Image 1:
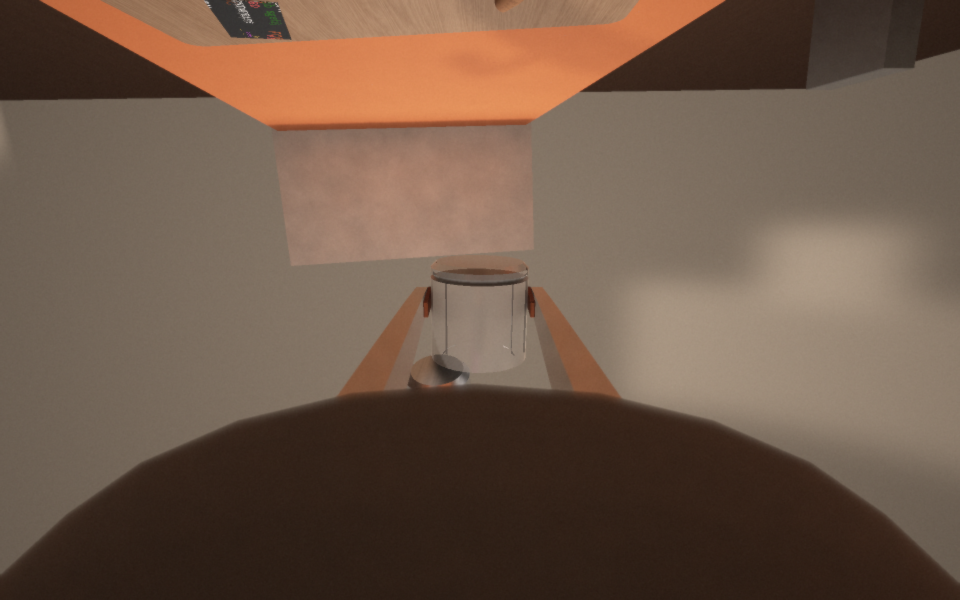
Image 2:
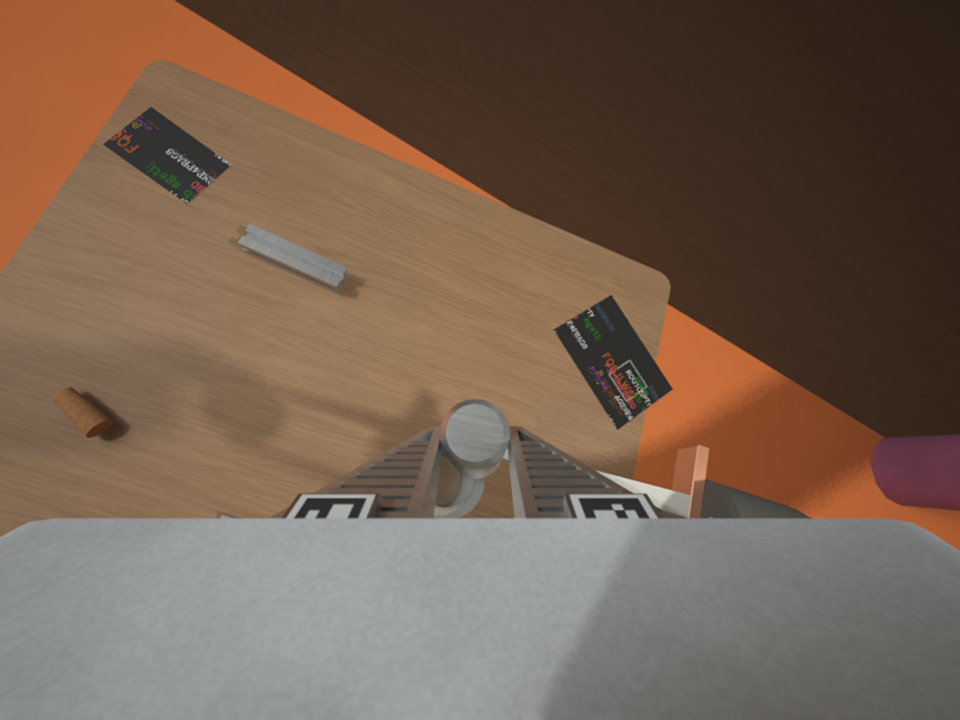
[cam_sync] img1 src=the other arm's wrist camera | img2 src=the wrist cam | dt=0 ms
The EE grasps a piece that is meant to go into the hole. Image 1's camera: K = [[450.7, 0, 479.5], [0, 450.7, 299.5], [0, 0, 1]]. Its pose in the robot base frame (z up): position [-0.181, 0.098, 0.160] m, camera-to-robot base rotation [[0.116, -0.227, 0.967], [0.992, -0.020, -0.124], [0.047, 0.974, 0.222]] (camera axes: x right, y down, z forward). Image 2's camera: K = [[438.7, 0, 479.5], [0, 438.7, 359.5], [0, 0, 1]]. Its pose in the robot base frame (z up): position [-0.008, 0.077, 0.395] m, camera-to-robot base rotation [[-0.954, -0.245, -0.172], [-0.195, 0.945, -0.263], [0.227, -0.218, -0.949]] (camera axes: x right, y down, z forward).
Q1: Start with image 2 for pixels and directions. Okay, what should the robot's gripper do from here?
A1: Swing the piece's tail end 14 degrees to the right, pivoting on its tip. Shift the piece 11.6 mm to the left and 10.3 mm toward the bottom of the picture. Then slide it straight in.
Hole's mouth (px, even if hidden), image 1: (478, 354)
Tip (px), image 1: (437, 369)
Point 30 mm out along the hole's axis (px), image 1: (477, 434)
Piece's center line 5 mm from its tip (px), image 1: (438, 381)
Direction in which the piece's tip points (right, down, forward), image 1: [-0.03, -0.89, -0.45]
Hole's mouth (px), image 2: (447, 478)
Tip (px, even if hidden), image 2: (476, 452)
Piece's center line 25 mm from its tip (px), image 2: (475, 445)
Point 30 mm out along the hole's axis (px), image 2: (461, 476)
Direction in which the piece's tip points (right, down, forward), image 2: [0.00, 0.31, 0.95]
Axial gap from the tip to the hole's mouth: 2.2 mm
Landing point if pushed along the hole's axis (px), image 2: (475, 453)
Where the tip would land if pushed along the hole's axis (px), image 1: (437, 362)
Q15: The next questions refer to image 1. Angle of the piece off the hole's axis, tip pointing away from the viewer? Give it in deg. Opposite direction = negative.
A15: -13
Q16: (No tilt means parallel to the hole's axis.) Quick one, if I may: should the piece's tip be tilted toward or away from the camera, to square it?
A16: Away
